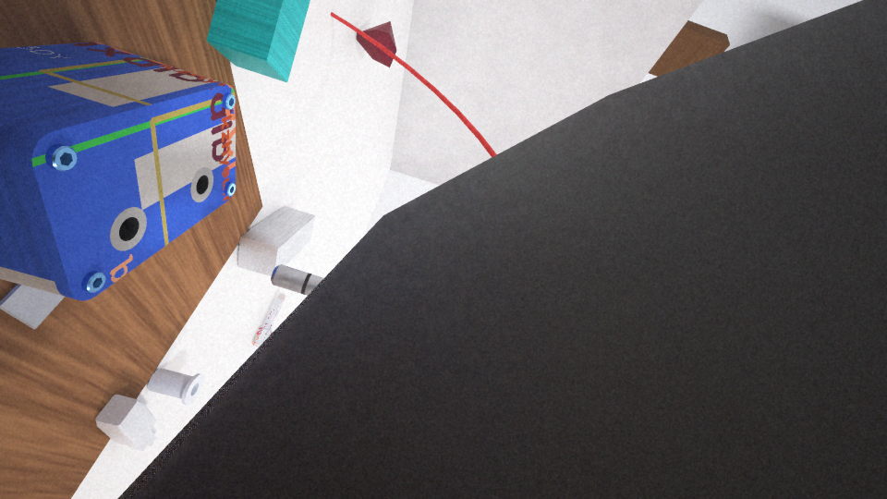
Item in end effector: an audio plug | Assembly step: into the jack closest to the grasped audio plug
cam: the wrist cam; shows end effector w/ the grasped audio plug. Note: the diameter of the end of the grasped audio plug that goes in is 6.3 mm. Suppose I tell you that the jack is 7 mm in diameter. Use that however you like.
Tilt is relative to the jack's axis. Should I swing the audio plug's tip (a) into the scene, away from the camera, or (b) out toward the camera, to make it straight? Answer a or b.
a
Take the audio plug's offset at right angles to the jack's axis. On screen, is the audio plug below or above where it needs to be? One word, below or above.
below
